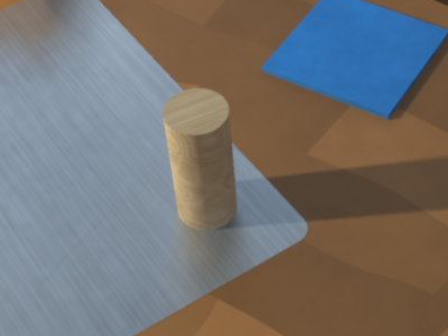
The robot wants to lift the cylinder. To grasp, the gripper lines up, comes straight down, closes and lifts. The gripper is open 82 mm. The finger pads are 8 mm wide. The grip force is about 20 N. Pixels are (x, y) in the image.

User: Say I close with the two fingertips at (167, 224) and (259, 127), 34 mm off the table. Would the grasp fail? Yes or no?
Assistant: No
